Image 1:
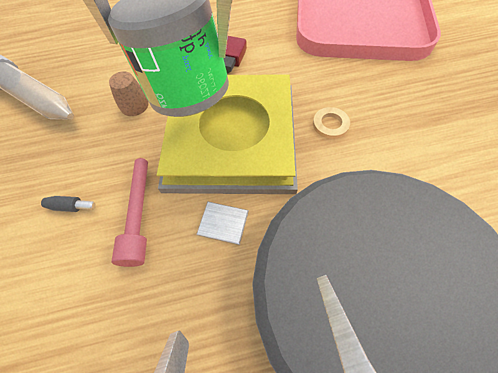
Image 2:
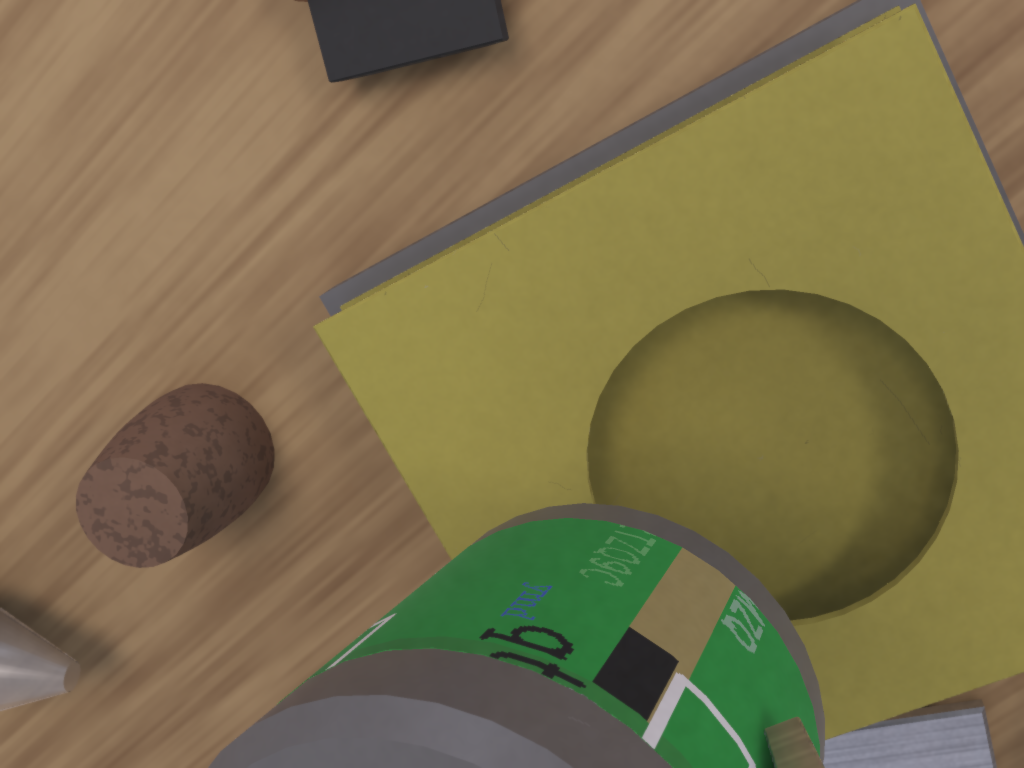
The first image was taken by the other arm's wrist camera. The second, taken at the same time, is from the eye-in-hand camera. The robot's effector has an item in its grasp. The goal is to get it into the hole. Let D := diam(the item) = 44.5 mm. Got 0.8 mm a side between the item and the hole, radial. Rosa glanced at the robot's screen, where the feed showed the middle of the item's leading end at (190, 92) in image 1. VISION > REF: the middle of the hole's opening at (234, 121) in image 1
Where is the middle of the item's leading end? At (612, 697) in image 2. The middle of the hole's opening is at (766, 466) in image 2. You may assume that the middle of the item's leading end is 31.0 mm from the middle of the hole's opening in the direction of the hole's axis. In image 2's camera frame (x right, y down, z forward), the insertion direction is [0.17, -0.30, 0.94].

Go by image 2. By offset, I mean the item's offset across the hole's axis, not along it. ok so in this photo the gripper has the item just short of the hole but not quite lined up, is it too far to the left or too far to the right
too far to the left
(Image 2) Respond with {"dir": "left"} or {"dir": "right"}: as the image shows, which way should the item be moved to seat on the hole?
{"dir": "right"}
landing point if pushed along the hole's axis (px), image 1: (199, 128)
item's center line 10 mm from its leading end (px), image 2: (584, 743)
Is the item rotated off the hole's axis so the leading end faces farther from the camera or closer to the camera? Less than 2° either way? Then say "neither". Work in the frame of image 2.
farther
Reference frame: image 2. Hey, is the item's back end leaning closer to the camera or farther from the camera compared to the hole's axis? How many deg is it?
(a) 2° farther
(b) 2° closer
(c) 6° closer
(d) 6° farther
c
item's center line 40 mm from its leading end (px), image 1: (162, 17)
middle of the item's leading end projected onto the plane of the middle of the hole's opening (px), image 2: (632, 564)
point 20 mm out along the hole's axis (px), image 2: (775, 534)
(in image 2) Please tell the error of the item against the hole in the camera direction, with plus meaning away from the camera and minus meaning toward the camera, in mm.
+15 mm
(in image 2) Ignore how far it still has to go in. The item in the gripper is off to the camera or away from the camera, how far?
Away from the camera, 15 mm.
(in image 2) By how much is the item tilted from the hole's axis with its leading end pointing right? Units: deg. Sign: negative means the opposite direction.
12
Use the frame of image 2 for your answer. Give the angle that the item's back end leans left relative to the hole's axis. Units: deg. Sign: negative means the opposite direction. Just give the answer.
12
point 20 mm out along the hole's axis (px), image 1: (231, 99)
